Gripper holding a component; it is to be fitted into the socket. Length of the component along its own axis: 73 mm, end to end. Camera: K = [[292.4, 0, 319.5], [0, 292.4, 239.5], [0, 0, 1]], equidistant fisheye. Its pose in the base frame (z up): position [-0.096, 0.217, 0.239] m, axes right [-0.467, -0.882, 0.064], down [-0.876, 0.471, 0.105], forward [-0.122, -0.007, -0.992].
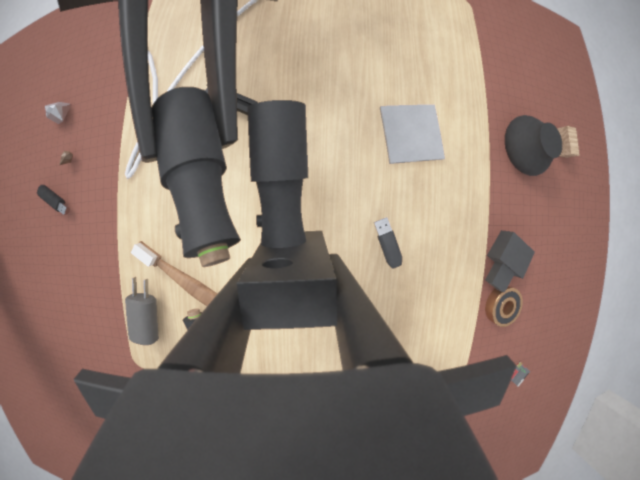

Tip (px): (216, 262)
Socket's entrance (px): (277, 263)
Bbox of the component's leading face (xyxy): [202, 258, 230, 267]
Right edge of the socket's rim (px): (292, 261)
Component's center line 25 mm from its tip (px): (199, 201)
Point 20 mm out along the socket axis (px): (273, 211)
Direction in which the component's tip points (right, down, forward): [0.33, 0.94, -0.10]
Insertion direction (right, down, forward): [0.04, 0.97, 0.24]
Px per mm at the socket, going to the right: 2.6
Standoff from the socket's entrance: 3 mm
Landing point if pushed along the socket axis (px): (217, 270)

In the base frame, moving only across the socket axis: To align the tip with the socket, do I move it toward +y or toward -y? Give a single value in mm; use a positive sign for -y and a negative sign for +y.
21

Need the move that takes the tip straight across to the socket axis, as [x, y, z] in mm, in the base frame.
[-8.9, -20.8, -6.2]

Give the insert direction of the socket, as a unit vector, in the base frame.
[-0.90, 0.42, -0.13]

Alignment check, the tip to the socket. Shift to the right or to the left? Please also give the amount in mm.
Right, 23 mm

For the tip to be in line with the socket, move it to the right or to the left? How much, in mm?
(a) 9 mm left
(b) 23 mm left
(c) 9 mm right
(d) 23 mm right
d

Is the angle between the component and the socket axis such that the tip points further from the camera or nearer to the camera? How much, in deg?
Nearer, 23°

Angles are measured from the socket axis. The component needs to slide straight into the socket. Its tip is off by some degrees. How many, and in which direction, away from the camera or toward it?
23 degrees, toward the camera.

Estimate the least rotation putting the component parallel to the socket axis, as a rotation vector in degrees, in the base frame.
[-7, -19, -16]

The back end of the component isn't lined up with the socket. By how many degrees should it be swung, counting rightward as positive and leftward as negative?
+11°

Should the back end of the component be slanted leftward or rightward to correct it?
It should be slanted rightward.
